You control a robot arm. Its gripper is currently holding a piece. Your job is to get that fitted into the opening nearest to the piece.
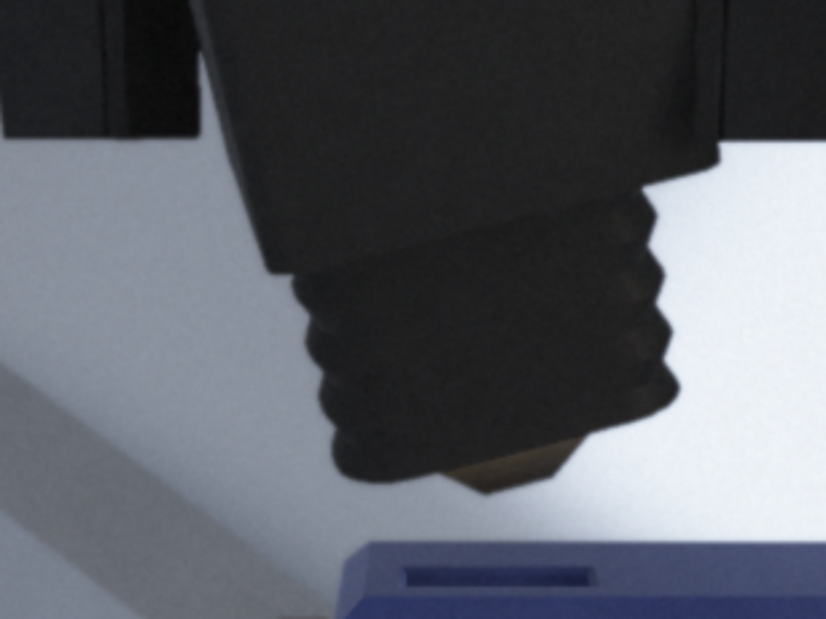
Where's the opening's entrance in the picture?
[498, 576]
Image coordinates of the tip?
[516, 483]
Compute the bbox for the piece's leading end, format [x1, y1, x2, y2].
[480, 470, 553, 496]
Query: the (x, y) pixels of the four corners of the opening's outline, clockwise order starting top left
[406, 567], [587, 567], [592, 584], [406, 584]
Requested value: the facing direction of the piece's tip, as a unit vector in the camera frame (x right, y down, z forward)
[0.18, 0.84, 0.52]
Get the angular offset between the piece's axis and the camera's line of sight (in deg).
62°
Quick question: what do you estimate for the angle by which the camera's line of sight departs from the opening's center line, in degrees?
76°
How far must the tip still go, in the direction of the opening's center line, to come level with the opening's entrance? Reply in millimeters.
5.9 mm
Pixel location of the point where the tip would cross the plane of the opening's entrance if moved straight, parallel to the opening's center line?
[515, 563]
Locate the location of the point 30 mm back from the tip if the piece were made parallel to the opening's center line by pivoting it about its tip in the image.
[522, 48]
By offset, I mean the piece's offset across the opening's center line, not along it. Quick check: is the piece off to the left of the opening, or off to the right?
It's off to the right.
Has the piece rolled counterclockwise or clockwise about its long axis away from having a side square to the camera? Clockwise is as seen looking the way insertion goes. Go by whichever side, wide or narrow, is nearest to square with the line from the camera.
counterclockwise
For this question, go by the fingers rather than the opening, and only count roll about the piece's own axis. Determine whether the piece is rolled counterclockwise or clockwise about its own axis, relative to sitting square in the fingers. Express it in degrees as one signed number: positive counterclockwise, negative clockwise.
31
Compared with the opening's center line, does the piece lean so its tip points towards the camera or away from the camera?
away
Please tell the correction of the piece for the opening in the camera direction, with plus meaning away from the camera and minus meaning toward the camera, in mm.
-3.6 mm
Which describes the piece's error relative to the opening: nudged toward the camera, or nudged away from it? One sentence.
It's nudged away from the camera.
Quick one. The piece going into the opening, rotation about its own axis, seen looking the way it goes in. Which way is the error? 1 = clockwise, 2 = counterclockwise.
2
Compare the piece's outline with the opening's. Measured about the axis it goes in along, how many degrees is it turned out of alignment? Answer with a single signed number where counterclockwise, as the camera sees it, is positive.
+9 degrees
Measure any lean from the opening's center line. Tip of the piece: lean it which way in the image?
Left
